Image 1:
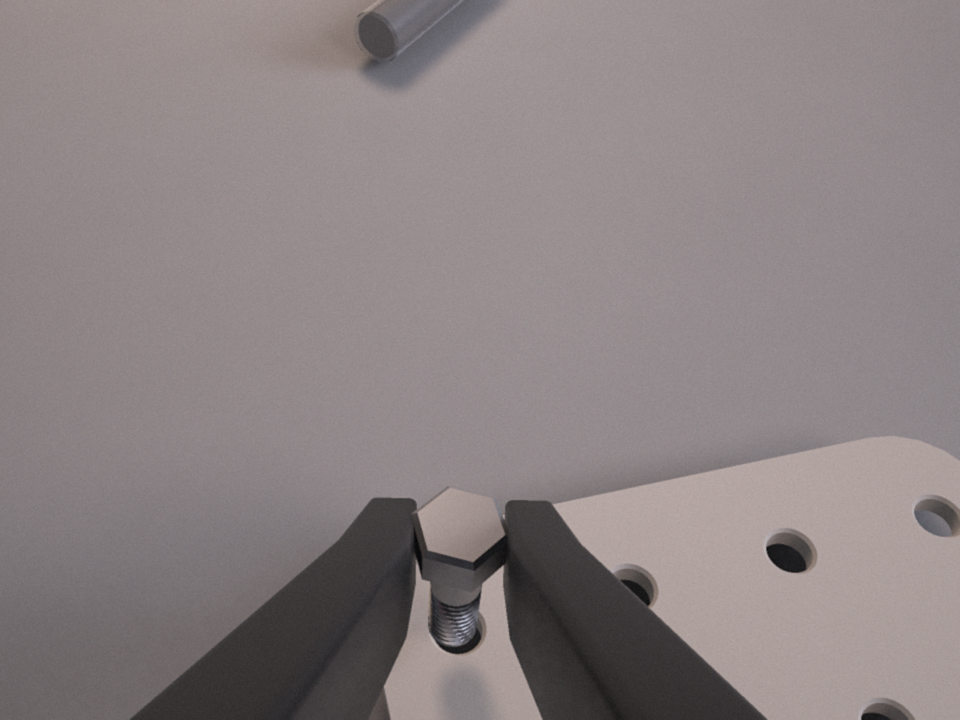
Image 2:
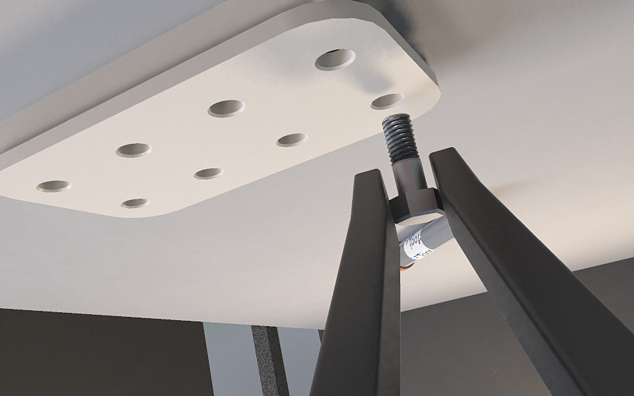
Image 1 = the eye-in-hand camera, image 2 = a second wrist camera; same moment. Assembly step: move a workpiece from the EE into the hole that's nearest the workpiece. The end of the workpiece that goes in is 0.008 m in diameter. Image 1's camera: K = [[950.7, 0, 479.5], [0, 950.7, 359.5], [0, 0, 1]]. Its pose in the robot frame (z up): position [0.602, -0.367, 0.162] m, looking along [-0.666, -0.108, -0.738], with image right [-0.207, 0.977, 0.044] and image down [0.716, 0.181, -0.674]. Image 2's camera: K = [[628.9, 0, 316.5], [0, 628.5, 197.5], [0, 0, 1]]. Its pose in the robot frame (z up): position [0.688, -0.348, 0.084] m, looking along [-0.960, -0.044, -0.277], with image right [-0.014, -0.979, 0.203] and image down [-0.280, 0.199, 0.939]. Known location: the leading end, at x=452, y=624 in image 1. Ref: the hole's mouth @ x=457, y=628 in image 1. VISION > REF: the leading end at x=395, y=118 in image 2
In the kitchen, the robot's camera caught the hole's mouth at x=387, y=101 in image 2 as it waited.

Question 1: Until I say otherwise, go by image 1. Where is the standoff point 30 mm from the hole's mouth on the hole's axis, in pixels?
x=463, y=531
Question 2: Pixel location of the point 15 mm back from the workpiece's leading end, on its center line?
x=456, y=574
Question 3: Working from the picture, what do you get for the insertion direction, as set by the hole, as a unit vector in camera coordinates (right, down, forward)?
[-0.04, 0.67, 0.74]
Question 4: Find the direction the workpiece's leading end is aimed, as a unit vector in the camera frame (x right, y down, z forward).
[-0.06, 0.70, 0.72]
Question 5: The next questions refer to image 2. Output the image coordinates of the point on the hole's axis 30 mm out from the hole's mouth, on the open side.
x=414, y=204
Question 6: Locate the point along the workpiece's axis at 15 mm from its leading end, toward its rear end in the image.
x=408, y=171
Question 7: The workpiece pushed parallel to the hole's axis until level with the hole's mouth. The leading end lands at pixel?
x=389, y=97
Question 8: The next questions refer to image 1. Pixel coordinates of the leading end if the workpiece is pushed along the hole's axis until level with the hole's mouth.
x=451, y=643
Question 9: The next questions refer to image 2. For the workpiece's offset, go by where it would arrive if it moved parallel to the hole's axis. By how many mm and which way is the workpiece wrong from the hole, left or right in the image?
1 mm right
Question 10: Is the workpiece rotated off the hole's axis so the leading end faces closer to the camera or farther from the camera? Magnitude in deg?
2° closer
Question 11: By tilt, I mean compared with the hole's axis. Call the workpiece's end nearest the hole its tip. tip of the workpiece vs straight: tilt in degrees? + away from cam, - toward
-2°
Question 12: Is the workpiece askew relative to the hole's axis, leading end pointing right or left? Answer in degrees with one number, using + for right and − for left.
1
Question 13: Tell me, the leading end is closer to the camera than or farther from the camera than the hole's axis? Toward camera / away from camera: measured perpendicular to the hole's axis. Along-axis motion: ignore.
closer
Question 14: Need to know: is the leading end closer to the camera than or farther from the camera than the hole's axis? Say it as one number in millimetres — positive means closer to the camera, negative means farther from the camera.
3
